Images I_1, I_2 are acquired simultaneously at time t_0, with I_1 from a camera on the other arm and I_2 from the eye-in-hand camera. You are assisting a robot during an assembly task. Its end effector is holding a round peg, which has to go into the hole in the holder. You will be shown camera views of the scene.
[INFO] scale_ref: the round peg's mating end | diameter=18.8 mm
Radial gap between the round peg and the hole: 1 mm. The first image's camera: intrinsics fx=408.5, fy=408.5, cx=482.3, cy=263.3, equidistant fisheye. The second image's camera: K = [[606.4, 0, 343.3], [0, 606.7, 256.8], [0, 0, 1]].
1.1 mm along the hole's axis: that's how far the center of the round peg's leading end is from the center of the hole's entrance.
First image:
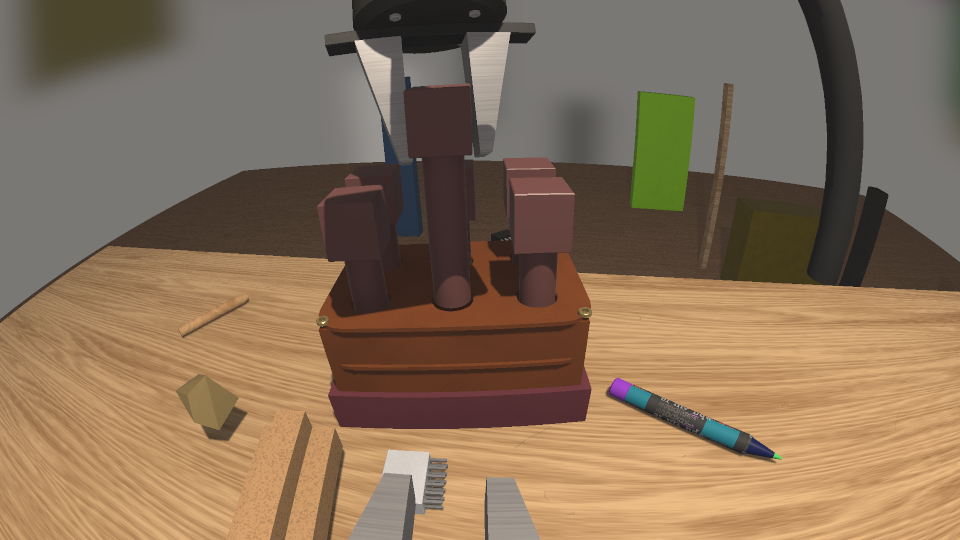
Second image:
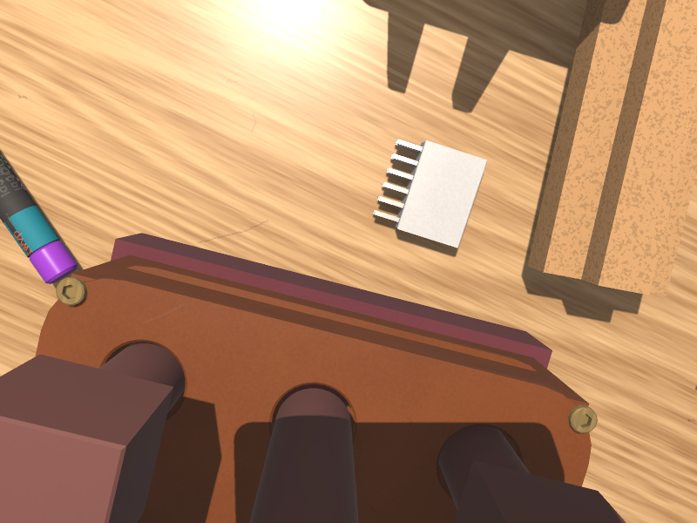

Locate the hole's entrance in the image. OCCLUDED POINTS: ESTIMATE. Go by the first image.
[452, 299]

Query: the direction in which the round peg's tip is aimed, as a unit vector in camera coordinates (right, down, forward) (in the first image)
[0.03, 0.89, 0.46]

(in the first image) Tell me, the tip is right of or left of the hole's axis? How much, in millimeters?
0.0 mm

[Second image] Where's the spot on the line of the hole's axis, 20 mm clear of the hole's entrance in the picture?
[310, 460]

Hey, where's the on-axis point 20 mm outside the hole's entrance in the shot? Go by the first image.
[449, 264]

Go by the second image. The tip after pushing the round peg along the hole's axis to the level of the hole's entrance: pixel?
[313, 423]

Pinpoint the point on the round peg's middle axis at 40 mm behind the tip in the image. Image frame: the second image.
[306, 508]

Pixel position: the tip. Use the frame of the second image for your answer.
[313, 424]

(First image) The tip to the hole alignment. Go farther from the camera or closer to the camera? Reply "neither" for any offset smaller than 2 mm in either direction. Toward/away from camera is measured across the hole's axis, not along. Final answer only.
neither

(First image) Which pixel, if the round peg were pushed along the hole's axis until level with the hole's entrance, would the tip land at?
[452, 299]

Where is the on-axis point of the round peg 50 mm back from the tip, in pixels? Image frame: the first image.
[446, 205]

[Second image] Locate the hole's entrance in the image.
[313, 425]

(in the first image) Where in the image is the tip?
[452, 298]

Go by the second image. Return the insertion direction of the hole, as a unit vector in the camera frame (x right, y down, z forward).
[-0.02, -0.11, 0.99]
